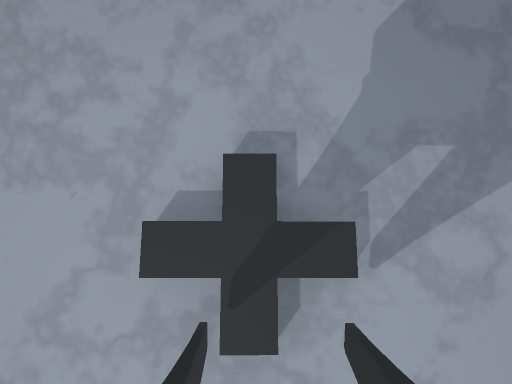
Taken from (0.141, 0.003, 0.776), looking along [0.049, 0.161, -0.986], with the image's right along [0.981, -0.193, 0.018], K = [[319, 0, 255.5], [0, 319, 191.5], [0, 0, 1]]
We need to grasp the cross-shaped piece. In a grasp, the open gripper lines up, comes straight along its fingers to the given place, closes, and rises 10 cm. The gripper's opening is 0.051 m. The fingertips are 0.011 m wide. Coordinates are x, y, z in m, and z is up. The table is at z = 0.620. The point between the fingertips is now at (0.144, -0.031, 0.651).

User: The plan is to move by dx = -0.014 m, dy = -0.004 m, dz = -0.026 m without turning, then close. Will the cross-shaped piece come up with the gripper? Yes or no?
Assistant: Yes

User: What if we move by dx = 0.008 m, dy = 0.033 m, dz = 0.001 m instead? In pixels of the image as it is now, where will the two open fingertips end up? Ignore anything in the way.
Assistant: (213, 242) and (345, 243)

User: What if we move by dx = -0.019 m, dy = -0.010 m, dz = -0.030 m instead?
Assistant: (178, 348) and (290, 349)
